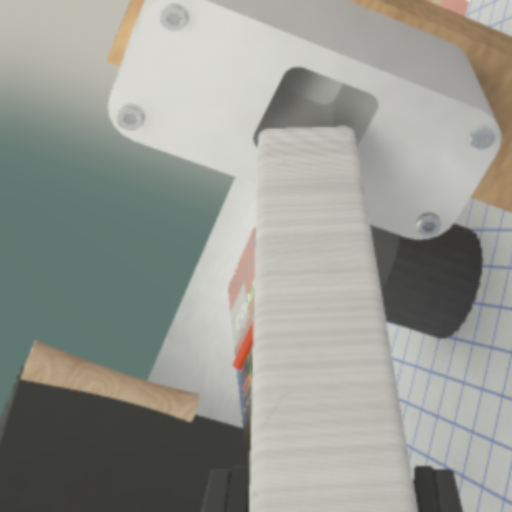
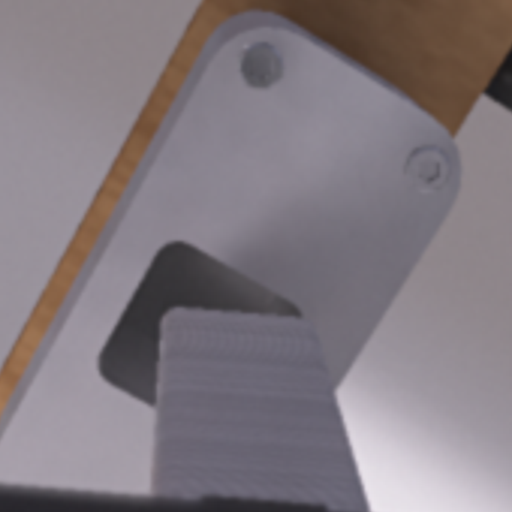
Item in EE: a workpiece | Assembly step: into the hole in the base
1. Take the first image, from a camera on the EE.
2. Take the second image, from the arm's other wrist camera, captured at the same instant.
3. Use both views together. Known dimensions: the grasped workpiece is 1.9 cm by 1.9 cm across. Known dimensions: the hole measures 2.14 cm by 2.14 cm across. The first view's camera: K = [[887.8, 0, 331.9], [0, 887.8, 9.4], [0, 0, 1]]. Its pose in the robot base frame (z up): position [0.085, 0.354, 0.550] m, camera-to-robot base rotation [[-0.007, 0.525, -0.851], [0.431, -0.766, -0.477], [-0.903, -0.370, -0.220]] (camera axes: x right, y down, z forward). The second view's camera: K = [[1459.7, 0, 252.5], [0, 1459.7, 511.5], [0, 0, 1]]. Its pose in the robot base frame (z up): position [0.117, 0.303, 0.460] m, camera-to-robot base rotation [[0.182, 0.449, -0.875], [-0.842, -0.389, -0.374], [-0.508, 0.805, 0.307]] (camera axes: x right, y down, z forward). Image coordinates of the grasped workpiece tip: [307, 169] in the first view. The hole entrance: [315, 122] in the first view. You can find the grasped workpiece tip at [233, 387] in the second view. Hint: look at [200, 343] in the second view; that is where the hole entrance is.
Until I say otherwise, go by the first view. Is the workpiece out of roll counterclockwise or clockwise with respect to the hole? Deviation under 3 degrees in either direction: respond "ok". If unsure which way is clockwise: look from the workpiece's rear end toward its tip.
Counterclockwise
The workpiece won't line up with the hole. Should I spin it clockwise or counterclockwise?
Spin it 25° clockwise.
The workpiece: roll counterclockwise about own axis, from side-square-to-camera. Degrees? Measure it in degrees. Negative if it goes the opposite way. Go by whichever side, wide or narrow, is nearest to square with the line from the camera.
-3
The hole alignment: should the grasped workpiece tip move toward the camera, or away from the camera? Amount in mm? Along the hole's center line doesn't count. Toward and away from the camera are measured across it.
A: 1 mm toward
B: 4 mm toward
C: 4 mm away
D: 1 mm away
B
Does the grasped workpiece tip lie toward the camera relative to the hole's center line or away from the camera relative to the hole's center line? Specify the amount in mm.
Away, 4 mm
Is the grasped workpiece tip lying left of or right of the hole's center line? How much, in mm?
Left, 2 mm
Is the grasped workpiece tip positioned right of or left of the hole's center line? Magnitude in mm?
Left, 2 mm
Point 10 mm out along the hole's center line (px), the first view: [317, 147]
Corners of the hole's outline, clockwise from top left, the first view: [289, 62], [383, 98], [339, 178], [248, 145]
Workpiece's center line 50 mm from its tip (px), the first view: [319, 356]
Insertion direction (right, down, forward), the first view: [-0.06, -0.39, 0.92]
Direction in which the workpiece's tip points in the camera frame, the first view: [-0.06, -0.39, 0.92]
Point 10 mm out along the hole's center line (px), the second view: [200, 365]
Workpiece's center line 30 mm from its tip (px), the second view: [241, 472]
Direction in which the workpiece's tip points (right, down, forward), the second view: [-0.04, -0.38, 0.92]
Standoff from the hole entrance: 11 mm
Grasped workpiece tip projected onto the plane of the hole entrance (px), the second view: [231, 362]
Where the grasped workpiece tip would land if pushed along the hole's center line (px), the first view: [305, 140]
